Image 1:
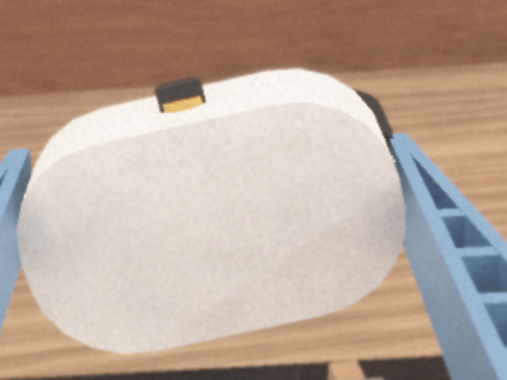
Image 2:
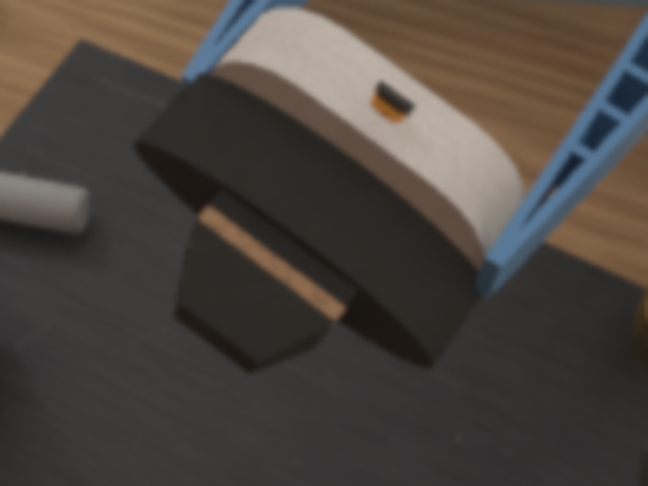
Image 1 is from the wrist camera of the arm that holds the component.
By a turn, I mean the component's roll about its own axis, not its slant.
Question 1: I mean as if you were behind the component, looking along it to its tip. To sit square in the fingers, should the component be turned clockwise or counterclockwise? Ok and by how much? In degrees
Clockwise, 11°
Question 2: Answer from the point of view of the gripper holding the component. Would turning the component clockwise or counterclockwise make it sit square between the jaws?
Clockwise
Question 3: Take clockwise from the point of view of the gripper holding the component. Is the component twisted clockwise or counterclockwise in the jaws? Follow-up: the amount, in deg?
Counterclockwise, 11°
